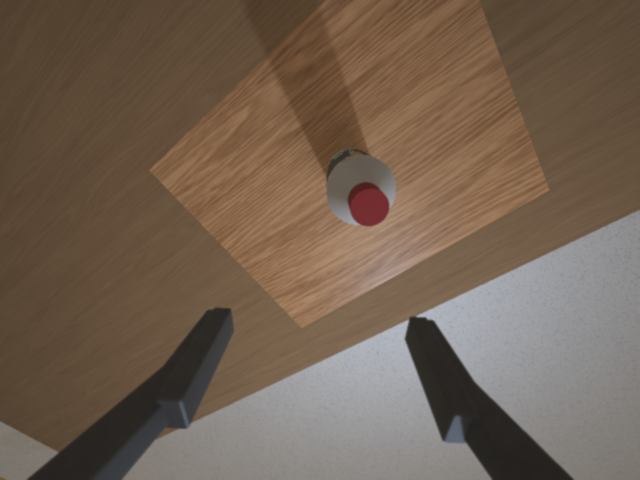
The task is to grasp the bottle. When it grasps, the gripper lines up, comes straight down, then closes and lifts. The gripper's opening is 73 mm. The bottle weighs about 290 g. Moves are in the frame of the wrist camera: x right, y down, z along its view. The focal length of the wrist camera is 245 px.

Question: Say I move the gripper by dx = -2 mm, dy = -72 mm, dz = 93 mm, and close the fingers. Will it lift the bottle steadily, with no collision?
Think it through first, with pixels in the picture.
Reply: Open fingertips: (272, 192) and (363, 196)
Their height above the table: 142 mm
Way in: a finger hits the bottle at (369, 195).
Answer: No.

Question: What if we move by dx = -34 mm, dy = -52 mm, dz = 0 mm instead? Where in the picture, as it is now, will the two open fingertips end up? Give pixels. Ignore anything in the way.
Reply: (153, 197) and (325, 204)

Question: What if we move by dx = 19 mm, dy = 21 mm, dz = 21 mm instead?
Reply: (285, 347) and (430, 354)

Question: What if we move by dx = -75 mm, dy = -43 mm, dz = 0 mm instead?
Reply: (55, 217) and (227, 225)

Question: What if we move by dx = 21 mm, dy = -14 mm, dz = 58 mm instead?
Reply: (296, 270) and (407, 274)

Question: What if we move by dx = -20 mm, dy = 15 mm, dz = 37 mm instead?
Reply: (222, 324) and (349, 330)

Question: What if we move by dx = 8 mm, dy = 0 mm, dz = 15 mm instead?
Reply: (261, 309) and (412, 316)

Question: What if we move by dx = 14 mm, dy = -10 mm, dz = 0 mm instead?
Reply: (266, 297) and (439, 305)
